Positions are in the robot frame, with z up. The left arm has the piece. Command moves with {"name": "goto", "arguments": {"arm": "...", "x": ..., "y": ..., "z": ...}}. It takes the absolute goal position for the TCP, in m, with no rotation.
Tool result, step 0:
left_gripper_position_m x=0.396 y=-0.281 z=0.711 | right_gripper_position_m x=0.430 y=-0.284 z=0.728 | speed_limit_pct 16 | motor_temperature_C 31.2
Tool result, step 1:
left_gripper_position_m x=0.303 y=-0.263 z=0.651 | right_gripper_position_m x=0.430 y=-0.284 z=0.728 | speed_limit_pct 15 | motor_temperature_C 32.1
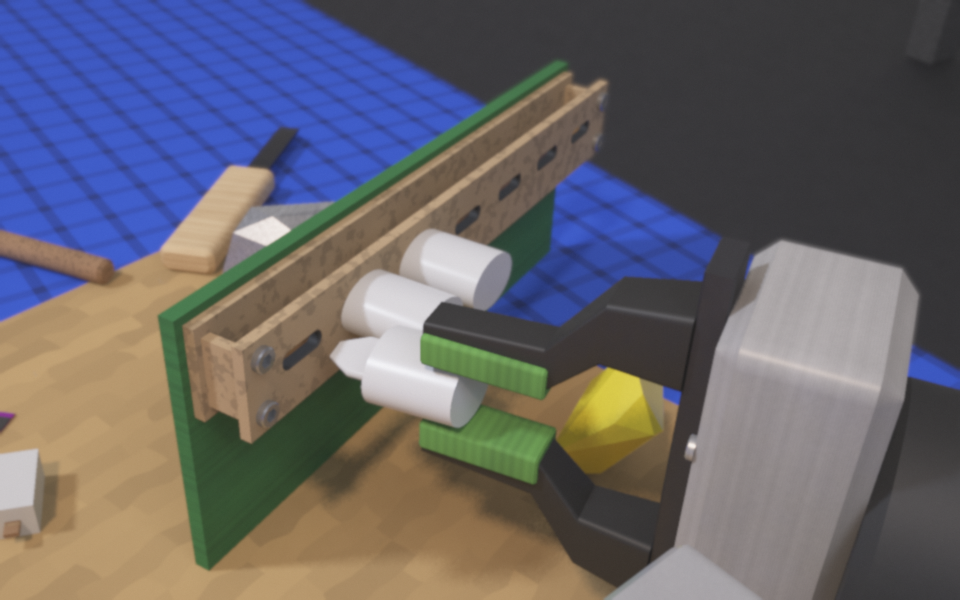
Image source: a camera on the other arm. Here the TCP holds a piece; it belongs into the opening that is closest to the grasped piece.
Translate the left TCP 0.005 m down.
{"name": "goto", "arguments": {"arm": "left", "x": 0.303, "y": -0.263, "z": 0.646}}
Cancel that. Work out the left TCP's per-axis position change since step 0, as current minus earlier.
x=-0.093 y=0.018 z=-0.060
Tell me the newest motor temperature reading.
32.1 C
